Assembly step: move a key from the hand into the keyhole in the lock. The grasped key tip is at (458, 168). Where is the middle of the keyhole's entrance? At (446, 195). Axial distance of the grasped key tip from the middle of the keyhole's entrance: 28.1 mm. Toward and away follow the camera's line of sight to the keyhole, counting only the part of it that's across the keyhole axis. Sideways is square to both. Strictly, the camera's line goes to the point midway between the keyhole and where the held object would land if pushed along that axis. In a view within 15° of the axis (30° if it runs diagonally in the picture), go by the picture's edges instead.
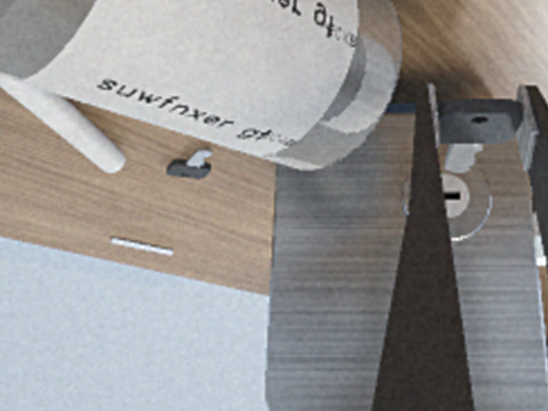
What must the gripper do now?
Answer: It's lined up and straight, so push it straight in.
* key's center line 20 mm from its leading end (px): (467, 144)
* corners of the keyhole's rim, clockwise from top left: (433, 191), (459, 191), (460, 200), (433, 200)
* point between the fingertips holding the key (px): (473, 102)
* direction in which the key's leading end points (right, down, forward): [0.00, 0.43, 0.90]
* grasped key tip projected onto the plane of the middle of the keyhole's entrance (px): (447, 195)
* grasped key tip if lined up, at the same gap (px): (457, 168)
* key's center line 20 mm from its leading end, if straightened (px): (467, 144)
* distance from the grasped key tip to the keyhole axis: 0 mm
